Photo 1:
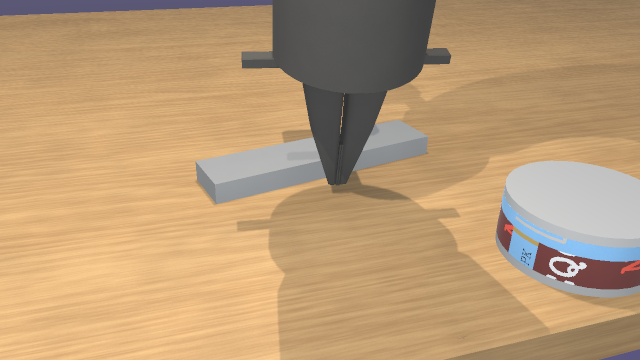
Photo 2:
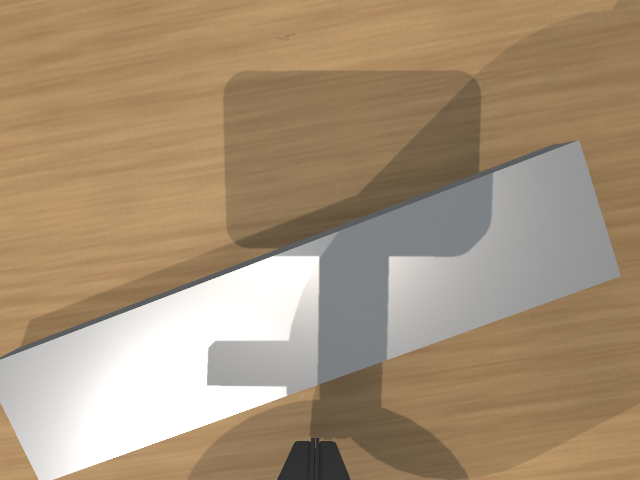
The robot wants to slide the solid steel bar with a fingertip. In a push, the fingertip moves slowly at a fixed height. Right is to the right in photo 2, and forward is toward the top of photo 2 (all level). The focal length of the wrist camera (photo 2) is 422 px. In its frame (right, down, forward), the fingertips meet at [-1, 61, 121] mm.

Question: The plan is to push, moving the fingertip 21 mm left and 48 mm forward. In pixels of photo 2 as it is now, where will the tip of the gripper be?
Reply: [239, 291]

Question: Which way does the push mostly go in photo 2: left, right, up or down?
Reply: up

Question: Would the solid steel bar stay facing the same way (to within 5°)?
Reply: No
